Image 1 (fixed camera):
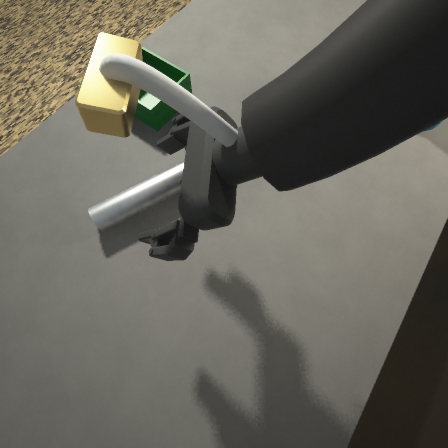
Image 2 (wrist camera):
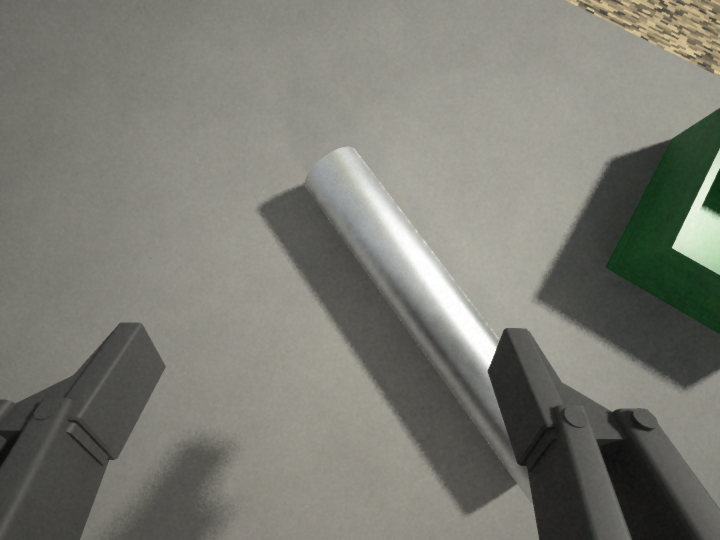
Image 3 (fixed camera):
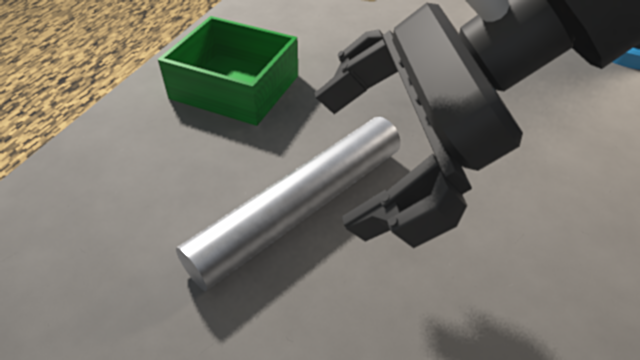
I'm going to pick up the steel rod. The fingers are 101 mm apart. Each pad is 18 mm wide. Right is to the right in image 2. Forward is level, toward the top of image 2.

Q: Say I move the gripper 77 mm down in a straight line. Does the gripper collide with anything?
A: Yes.
